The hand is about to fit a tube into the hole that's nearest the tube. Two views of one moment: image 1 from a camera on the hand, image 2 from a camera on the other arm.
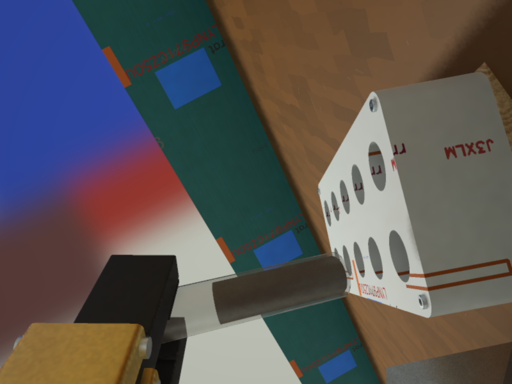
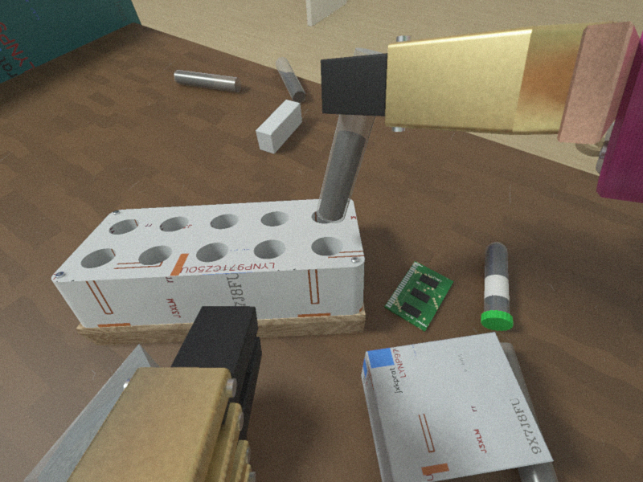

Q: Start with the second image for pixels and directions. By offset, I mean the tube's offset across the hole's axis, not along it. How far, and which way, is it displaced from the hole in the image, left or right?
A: 3 mm right

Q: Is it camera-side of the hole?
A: Yes.

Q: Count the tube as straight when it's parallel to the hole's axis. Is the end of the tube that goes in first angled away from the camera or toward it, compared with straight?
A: away

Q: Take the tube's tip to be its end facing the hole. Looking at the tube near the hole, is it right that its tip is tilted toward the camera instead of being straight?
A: No

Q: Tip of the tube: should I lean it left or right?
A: Right.

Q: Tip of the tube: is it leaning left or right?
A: Left.
